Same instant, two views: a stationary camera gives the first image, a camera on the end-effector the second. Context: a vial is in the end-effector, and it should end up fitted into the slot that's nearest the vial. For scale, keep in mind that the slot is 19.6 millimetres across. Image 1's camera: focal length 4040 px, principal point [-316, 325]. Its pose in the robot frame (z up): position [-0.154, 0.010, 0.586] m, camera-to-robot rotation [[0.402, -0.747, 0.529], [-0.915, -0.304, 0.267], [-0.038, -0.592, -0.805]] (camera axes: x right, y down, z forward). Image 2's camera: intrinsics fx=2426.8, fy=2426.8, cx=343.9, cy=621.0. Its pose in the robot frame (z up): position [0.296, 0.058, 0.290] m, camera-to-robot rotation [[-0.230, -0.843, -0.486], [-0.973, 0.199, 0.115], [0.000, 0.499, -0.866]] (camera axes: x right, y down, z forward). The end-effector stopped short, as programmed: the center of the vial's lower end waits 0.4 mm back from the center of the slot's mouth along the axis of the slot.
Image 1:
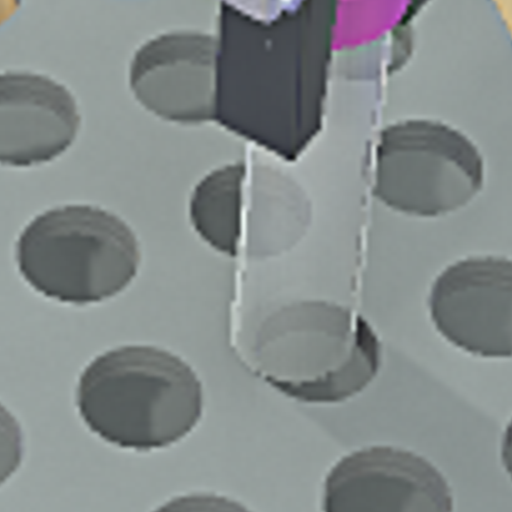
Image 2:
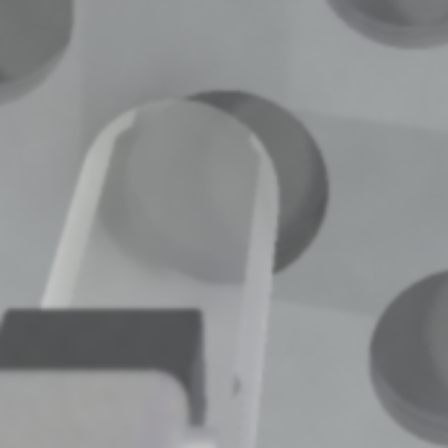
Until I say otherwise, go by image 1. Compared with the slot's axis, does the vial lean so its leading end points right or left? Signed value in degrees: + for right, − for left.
+1
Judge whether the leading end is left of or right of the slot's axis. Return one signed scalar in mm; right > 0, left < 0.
-4.1
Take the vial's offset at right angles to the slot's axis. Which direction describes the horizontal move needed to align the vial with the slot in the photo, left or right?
Right
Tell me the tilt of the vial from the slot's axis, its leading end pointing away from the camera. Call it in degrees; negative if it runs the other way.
+1
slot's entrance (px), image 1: [317, 351]
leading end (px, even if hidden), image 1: [292, 337]
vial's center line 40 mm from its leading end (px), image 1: [308, 181]
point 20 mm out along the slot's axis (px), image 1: [328, 275]
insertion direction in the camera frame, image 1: [0.04, 0.59, 0.81]
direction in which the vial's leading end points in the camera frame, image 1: [0.06, 0.58, 0.81]
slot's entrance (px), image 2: [226, 189]
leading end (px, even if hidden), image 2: [180, 191]
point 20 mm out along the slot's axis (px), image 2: [217, 267]
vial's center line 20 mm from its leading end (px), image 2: [164, 274]
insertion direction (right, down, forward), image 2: [0.00, -0.50, 0.87]
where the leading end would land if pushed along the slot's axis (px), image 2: [180, 190]
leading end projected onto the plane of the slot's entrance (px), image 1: [292, 338]
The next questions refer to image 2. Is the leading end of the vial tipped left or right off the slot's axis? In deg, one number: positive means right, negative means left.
+1
